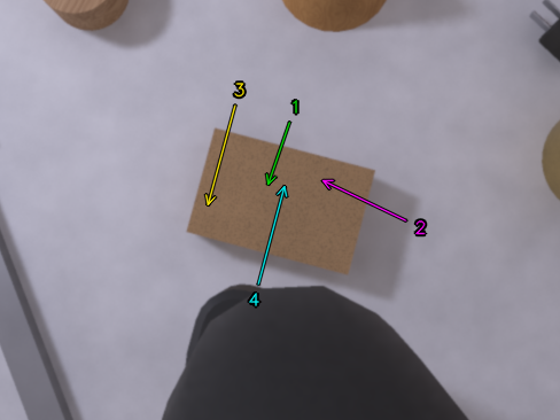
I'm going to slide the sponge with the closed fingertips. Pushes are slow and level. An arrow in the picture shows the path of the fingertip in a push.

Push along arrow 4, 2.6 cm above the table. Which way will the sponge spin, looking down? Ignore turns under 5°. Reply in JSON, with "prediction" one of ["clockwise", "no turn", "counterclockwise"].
{"prediction": "no turn"}
